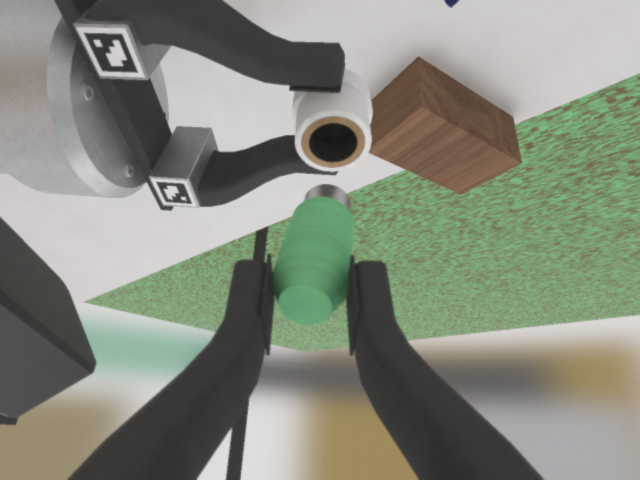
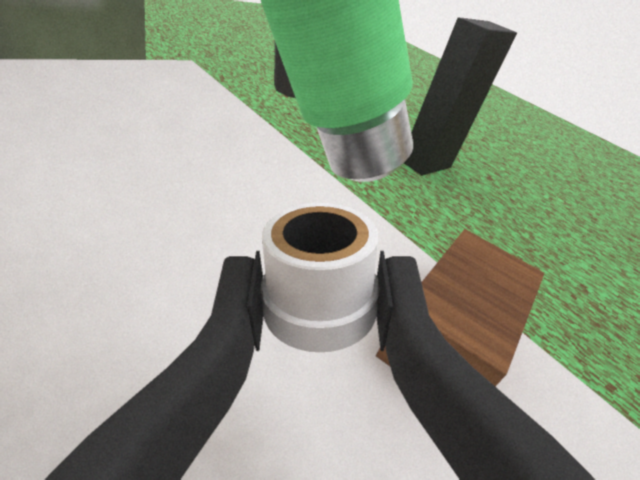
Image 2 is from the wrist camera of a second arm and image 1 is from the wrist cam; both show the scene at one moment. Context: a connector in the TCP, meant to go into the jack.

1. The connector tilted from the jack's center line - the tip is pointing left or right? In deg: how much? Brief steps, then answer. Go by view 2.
Tip at [373, 163]
20 mm back along its center line: [346, 62]
If it were straight, that would be at [382, 53]
The difference has a component of 35.6 px left
At about 6.09 px/mm, that's 35.6 / 6.09 = 5.8 mm
Its back end leans asin(5.8 / 20) = 17° that way, so its tip points right
=> 17° right

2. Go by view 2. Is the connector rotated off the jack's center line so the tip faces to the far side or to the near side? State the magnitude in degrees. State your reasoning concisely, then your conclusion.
If it were straight, the connector would be seen about 65° from end-on
It's seen about 57° from end-on
Its back end leans 65 - 57 = 8° to the near side, so its tip points to the far side
=> 8° to the far side

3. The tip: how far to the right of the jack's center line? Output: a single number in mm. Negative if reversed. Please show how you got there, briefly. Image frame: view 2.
Tip at [373, 163], jack at [319, 231]
Gap along the axis ≈ 17.5 mm
Pushed straight in, it lands at [367, 237]
Its miss has a component of 47.4 px right
Scale that way ≈ 4.52 px/mm
Offset = 47.4 / 4.52 = 10.5 mm
=> +10.5

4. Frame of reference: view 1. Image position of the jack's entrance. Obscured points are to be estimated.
[333, 143]

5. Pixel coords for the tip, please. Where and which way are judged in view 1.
[327, 202]

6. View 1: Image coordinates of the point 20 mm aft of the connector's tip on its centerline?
[320, 235]

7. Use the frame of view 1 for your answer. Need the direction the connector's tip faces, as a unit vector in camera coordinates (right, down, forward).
[0.12, -0.56, 0.82]

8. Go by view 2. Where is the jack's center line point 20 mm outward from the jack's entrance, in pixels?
[319, 146]

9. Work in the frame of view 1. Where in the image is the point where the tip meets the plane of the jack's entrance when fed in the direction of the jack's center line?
[327, 166]

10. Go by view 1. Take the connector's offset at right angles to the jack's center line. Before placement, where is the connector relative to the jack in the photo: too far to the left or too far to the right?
It's too far to the left.

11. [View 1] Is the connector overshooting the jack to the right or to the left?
left
